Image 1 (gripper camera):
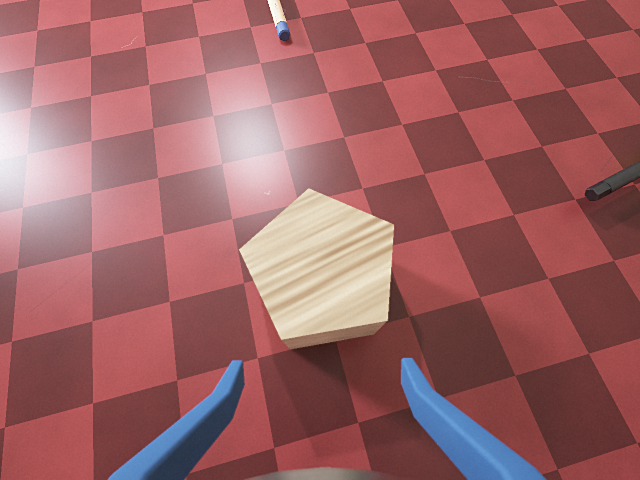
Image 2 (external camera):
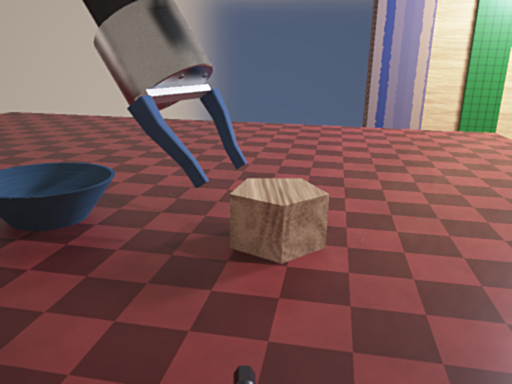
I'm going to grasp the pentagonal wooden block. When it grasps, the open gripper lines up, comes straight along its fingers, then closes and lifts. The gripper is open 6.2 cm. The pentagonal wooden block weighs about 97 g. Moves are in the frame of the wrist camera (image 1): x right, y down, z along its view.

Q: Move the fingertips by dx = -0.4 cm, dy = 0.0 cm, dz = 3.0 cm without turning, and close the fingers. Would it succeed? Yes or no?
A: No

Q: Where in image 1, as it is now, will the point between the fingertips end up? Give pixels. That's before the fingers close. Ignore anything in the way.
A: (313, 348)

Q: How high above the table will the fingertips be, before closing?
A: 2.2 cm

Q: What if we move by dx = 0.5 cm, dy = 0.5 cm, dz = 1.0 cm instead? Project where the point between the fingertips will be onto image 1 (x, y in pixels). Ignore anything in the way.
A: (335, 374)

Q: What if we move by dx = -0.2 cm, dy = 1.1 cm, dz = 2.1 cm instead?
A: (318, 377)

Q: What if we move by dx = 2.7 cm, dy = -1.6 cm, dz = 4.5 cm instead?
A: (373, 308)

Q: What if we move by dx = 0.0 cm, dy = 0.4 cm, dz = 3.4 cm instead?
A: (322, 353)

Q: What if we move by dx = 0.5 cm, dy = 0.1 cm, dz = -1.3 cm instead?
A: (337, 390)

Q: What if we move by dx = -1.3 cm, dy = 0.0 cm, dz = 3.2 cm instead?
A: (294, 347)
